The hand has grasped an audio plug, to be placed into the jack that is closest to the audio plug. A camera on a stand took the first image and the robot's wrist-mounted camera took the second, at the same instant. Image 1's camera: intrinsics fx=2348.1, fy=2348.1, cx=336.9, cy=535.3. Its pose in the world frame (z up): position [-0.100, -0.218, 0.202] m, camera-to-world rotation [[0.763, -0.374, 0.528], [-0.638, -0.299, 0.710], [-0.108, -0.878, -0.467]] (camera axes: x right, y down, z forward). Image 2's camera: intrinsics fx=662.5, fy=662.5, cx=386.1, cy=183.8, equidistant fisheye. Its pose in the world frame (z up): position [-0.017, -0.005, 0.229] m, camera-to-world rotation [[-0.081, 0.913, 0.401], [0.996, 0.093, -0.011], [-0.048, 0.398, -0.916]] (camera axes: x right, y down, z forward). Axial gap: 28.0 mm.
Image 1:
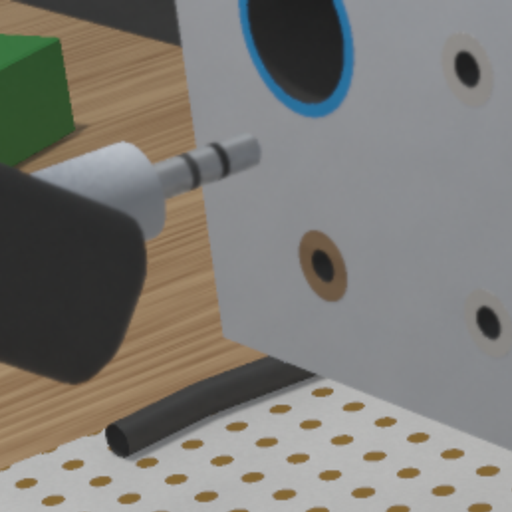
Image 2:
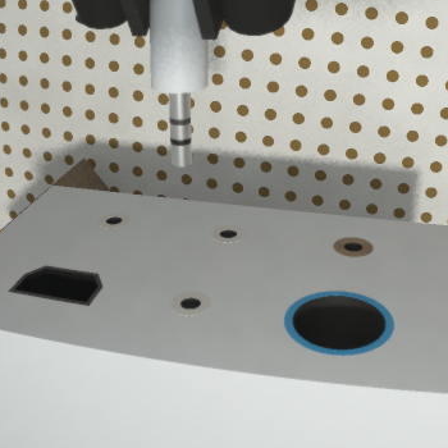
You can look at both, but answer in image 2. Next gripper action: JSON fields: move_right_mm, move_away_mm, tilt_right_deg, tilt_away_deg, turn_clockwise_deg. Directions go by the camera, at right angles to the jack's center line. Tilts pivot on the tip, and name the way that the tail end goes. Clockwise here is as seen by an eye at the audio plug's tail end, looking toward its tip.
{"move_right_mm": 0.0, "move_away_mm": 0.0, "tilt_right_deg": 0, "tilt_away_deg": 0, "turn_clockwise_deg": 0}
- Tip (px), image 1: [253, 147]
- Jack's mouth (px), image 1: [467, 69]
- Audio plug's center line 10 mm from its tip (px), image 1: [170, 178]
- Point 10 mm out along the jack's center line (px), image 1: [394, 96]
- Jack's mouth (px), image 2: [190, 303]
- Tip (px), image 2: [181, 165]
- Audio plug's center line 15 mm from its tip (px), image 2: [179, 79]
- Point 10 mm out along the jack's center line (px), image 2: [187, 257]
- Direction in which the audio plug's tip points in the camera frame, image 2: [-0.08, 0.91, 0.40]
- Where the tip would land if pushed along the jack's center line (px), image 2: [190, 303]
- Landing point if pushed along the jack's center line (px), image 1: [467, 69]
